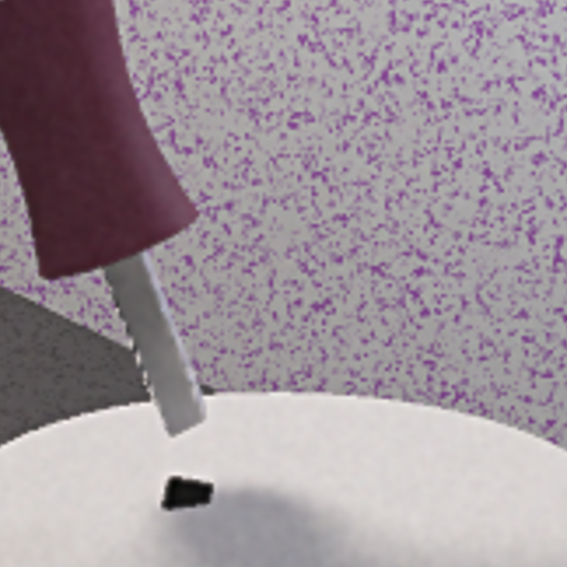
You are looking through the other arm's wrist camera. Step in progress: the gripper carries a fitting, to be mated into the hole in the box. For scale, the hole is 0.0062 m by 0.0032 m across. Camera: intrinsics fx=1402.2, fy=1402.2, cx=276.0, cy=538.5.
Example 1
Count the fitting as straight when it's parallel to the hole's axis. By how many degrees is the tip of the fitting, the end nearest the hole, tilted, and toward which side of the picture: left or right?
20° to the right
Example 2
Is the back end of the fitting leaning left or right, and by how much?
Left, 20°
